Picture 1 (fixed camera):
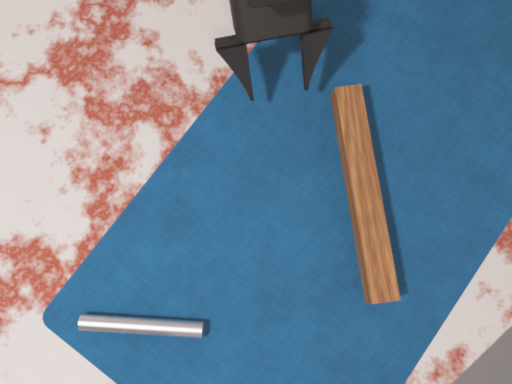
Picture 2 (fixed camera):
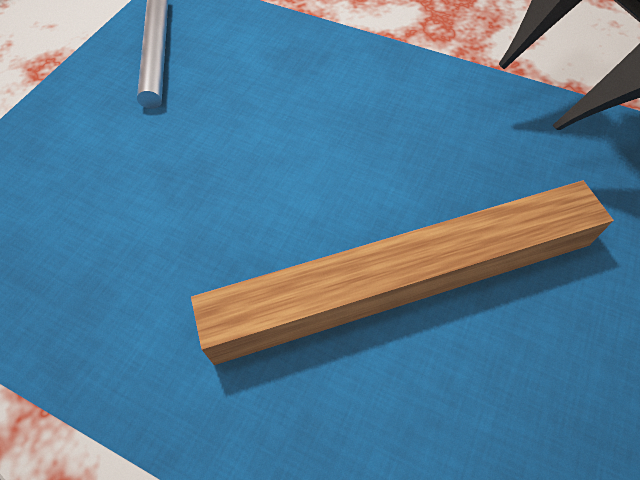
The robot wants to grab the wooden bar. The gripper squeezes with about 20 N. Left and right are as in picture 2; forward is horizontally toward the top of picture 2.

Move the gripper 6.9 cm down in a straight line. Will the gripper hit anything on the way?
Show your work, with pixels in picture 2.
Path of the gripper's tip: (527, 96) to (494, 164)
Height above the table: 4.0 cm to -2.9 cm
After 4.0 cm, a finger hits the table at (533, 170).
Answer: Yes
